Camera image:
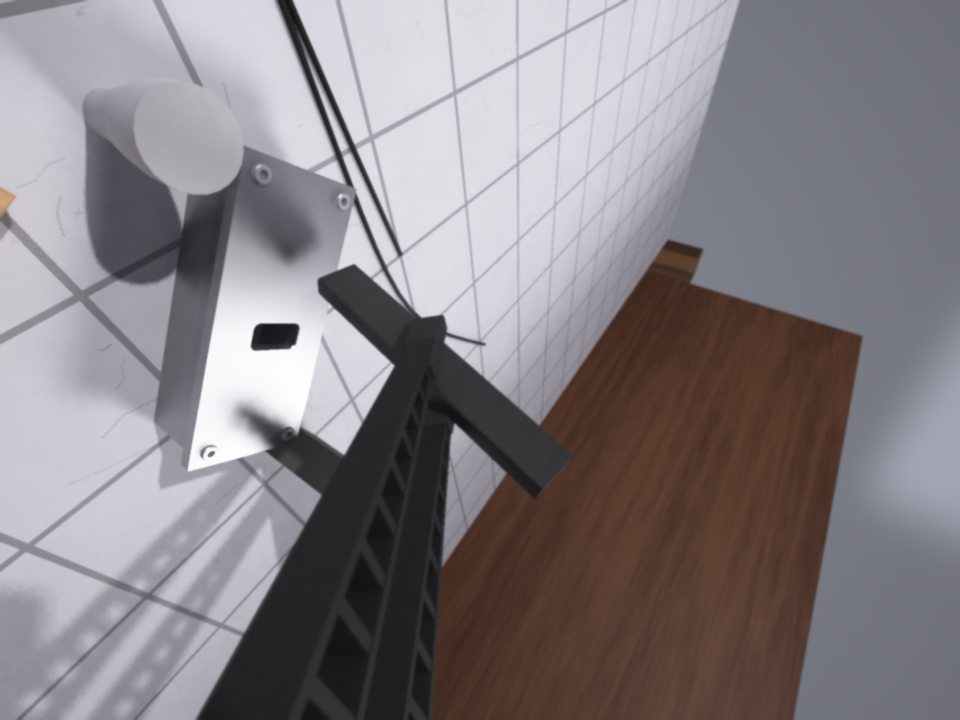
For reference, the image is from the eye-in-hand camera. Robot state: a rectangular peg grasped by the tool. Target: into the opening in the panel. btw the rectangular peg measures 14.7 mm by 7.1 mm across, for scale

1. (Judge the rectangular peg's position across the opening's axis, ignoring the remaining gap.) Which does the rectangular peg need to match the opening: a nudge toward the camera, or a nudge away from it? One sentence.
It needs a nudge toward the camera.

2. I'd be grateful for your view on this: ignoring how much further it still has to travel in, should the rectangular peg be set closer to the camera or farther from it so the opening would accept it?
closer

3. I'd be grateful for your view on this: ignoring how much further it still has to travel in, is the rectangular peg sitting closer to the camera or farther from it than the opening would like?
farther

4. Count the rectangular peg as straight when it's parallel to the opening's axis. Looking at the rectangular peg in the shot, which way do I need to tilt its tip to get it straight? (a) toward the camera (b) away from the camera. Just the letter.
b

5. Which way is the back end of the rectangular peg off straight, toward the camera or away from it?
Away from the camera, by 6°.

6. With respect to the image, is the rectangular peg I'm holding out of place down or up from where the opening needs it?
up

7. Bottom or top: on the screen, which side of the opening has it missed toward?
top

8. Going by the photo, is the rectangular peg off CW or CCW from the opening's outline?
It's off 31° CCW.

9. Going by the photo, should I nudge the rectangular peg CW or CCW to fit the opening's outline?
Nudge it 31° CW.

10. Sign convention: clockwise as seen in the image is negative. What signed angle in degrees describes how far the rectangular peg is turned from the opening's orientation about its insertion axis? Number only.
31

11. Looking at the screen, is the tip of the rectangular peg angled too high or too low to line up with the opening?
Too high

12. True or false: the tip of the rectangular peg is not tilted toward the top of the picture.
False

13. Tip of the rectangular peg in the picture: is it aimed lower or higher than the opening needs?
higher
